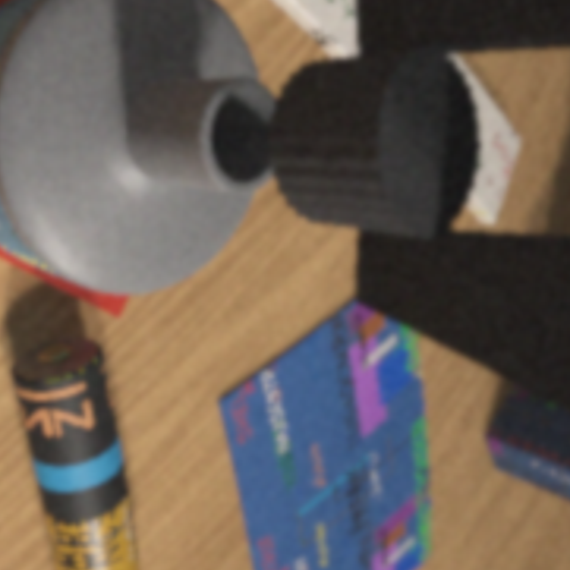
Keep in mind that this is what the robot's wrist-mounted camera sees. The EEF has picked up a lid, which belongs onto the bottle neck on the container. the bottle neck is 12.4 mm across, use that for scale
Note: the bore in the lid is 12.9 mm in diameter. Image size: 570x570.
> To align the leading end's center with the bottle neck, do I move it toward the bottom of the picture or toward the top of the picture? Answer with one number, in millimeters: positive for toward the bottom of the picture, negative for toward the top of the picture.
-0.1
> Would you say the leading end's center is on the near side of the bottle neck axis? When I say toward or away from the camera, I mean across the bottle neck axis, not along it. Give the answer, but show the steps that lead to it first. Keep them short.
Leading end at (324, 141), bottle neck at (246, 135)
Gap along the axis ≈ 8.2 mm
Pushed straight on, it lands at (274, 138)
Its miss has a component of 28.1 px to the far side
Scale that way ≈ 6.61 px/mm
Offset = 28.1 / 6.61 = 4.3 mm
Final answer: No
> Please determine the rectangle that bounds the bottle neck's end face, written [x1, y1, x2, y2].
[202, 77, 286, 194]
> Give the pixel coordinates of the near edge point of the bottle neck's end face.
(201, 133)
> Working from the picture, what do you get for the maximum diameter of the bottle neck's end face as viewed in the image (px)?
117
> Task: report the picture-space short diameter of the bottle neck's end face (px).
84
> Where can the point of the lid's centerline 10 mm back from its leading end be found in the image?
(395, 141)
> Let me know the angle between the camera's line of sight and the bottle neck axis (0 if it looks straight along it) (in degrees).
40
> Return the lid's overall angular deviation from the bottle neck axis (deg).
2
